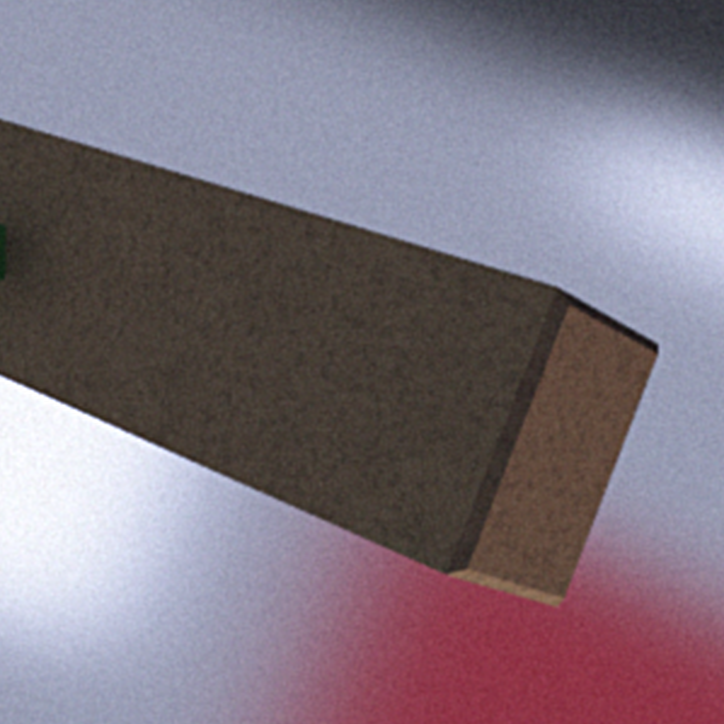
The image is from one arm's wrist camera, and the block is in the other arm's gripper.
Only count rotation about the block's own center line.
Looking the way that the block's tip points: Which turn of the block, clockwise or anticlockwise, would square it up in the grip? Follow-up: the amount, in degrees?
7° clockwise
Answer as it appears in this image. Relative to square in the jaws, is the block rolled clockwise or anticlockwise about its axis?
clockwise
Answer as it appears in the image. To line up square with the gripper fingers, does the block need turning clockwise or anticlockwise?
anticlockwise
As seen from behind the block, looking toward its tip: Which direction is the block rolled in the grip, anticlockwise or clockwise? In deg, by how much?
7° anticlockwise
